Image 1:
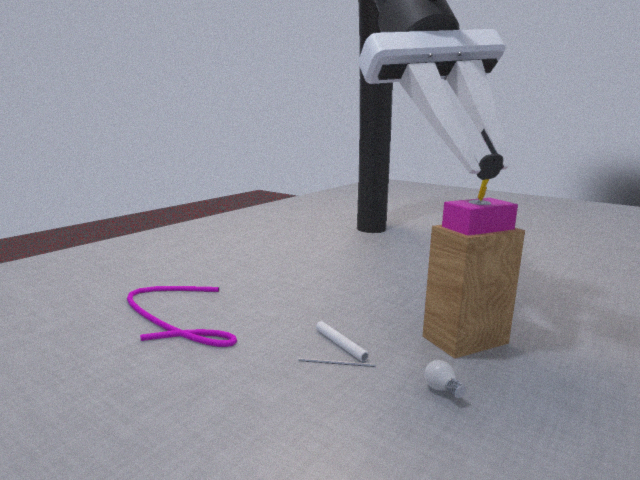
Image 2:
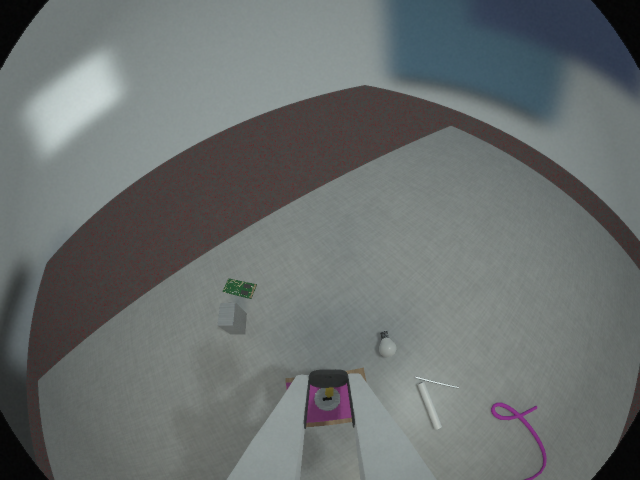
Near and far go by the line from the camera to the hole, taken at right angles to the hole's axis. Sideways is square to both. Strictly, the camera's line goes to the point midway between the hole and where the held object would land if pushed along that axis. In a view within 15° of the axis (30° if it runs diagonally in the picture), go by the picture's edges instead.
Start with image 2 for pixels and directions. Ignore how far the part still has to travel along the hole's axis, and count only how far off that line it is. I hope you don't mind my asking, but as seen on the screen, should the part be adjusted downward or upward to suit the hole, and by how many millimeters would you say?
Downward, 2.4 mm
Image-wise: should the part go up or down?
Down
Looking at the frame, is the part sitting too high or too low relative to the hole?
Too high
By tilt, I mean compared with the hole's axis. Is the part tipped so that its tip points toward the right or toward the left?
Its tip points toward the left.
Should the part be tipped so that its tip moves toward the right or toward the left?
Its tip should move toward the right.
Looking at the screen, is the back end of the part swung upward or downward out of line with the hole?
upward
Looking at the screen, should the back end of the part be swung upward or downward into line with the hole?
downward
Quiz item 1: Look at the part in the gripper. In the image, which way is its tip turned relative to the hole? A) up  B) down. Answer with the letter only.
B
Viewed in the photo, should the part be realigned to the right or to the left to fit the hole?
Left
